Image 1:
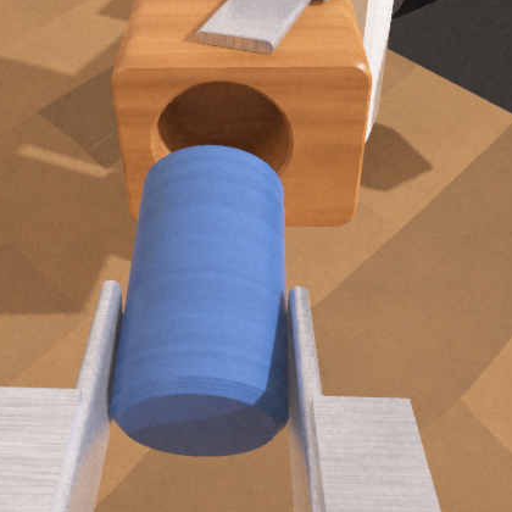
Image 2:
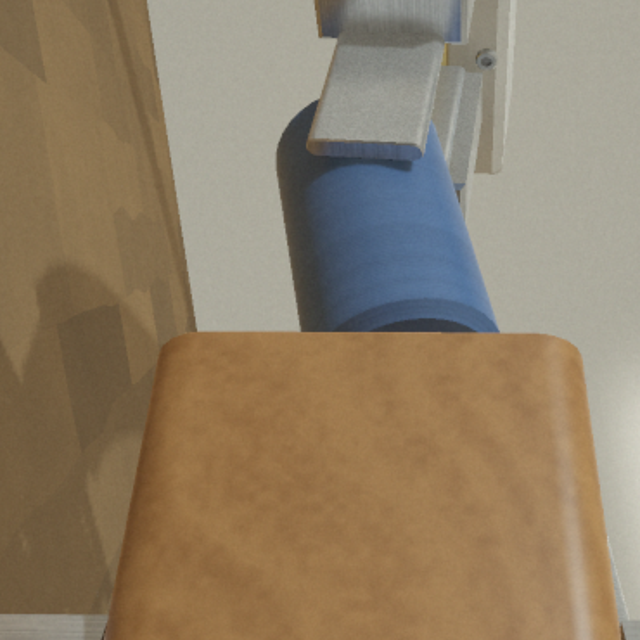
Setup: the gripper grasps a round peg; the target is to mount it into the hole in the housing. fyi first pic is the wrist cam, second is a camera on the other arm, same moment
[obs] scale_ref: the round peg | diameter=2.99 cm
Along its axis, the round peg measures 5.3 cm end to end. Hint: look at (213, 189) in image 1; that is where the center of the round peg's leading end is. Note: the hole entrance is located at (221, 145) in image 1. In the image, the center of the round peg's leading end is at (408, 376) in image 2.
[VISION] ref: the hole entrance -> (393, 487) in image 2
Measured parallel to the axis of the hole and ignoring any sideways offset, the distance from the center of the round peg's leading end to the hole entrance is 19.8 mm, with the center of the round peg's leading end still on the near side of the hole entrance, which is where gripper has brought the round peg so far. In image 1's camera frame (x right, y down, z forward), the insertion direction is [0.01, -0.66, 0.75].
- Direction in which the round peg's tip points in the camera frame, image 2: [0.16, 0.78, -0.60]
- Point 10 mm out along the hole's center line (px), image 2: (393, 426)

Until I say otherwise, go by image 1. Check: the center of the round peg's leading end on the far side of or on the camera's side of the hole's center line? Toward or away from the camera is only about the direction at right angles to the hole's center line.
Camera's side

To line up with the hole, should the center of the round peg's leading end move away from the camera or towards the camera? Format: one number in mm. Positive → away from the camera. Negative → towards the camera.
2.0
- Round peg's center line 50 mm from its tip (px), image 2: (358, 162)

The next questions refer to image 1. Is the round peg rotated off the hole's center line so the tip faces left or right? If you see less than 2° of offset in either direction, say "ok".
ok
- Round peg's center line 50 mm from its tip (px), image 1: (199, 409)

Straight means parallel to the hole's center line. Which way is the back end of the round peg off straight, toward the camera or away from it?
Away from the camera, by 10.3°.

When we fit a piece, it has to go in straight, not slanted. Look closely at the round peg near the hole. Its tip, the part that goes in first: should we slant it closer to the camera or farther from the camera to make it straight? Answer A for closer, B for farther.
B
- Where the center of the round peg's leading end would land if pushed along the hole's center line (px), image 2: (408, 491)
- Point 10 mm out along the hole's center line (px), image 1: (220, 170)
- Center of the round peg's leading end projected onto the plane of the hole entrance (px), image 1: (217, 137)

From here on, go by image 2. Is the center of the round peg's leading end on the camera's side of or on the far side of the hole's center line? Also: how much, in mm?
Far side, 1.1 mm

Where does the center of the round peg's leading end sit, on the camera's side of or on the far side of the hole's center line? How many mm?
Far side, 1.1 mm
